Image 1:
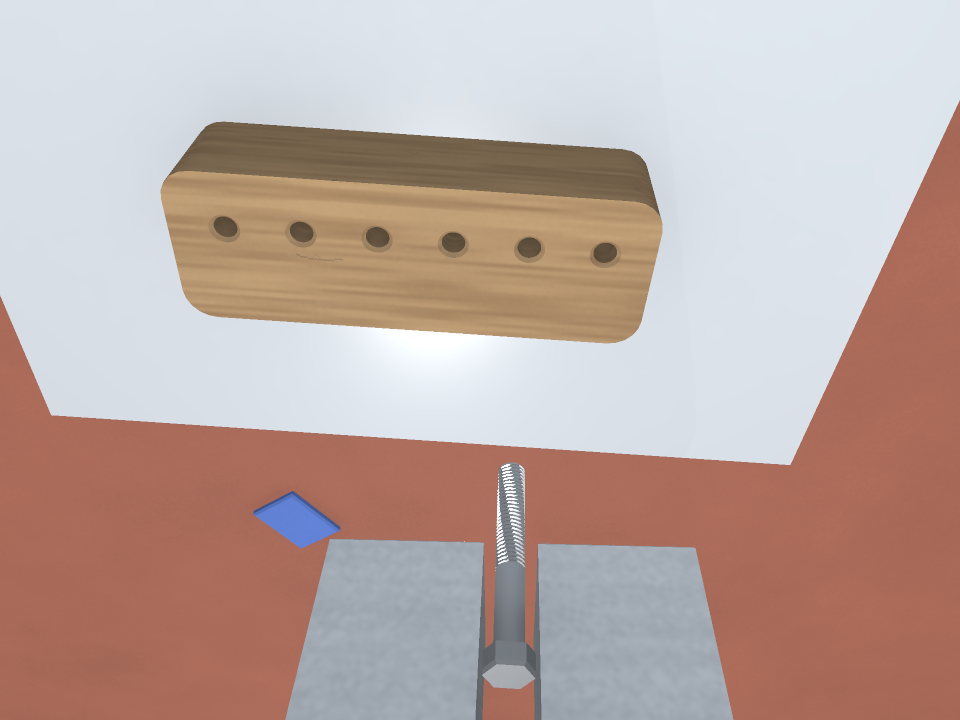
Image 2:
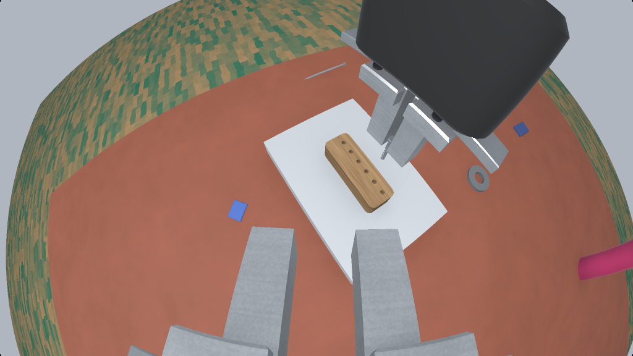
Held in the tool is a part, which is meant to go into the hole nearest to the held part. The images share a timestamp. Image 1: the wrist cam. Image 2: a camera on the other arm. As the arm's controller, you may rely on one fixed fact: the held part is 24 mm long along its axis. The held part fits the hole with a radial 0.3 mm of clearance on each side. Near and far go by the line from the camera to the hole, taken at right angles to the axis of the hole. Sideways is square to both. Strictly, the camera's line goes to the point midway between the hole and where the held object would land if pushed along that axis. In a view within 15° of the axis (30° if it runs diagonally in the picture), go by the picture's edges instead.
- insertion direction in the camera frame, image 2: [0.01, 0.40, 0.92]
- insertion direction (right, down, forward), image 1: [0.04, -0.65, 0.76]
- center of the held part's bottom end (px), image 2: x=382, y=158
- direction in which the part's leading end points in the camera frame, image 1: [0.04, -0.65, 0.76]
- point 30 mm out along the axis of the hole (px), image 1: x=531, y=385
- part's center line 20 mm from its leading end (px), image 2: x=390, y=142
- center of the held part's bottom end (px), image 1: x=511, y=470
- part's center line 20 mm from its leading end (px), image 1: x=509, y=635
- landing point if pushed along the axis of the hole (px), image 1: x=514, y=267
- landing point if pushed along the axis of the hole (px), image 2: x=370, y=181
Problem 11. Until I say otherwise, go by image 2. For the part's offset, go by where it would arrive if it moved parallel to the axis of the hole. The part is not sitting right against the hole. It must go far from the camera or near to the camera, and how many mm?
Far from the camera, by 2.1 mm.
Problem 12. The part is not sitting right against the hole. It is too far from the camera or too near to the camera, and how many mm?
Too near to the camera, by 2.1 mm.
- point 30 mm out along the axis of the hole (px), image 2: x=383, y=165
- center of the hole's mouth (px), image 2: x=374, y=181
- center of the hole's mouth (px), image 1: x=529, y=249
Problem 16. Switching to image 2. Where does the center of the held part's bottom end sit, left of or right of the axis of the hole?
left
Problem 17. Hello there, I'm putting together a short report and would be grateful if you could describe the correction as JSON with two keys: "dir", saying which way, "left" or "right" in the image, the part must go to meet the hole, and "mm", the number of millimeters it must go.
{"dir": "right", "mm": 3.2}
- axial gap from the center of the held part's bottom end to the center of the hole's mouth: 40.7 mm
